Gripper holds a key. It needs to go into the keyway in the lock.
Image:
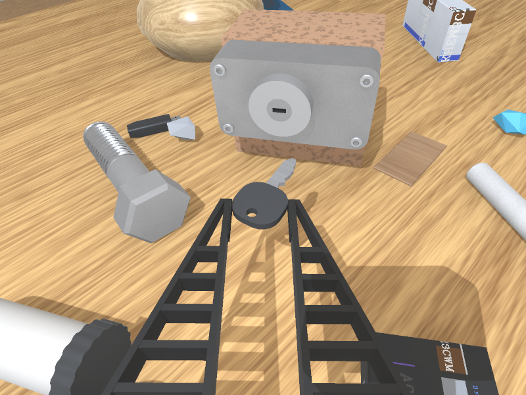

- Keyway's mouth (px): (279, 110)
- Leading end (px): (294, 160)
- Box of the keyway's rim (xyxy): [272, 107, 286, 113]
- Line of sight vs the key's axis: 47 deg
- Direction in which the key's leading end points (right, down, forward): [0.50, -0.64, 0.58]
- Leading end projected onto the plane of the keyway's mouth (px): (306, 119)
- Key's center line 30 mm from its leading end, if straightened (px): (278, 215)
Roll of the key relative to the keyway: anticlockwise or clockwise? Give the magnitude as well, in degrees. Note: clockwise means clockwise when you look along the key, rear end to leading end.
Clockwise, 4 deg
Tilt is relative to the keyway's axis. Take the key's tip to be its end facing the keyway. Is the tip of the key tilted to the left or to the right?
The tip is tilted to the right.
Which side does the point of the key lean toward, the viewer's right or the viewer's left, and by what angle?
The viewer's right, 15°
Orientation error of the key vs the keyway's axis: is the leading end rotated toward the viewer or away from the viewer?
Toward
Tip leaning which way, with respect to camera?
Toward the camera.
